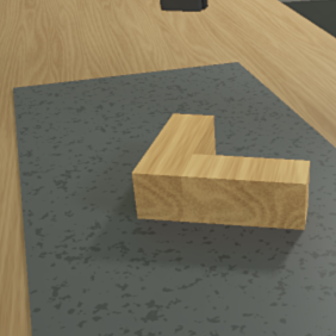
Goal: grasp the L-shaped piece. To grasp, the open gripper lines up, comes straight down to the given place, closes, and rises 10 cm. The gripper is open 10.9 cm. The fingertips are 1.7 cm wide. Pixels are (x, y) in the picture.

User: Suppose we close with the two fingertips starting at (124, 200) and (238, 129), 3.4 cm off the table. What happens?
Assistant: The fingers miss it, and close on air.
